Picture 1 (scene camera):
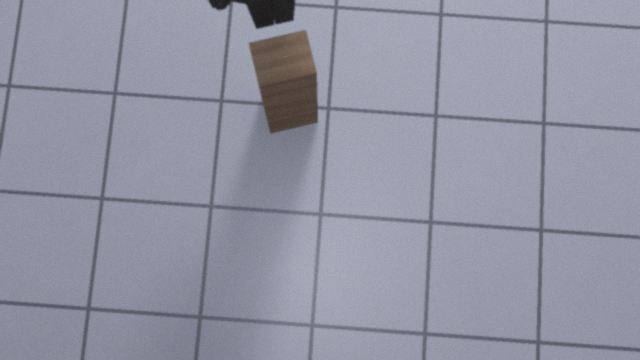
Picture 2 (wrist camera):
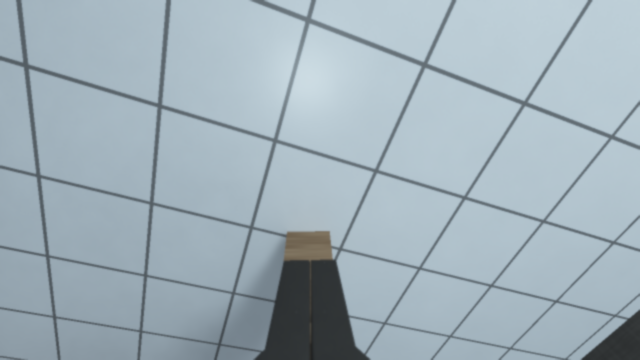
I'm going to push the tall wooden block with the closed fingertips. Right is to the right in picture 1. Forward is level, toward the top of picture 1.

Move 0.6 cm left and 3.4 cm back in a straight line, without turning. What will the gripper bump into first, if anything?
The tall wooden block
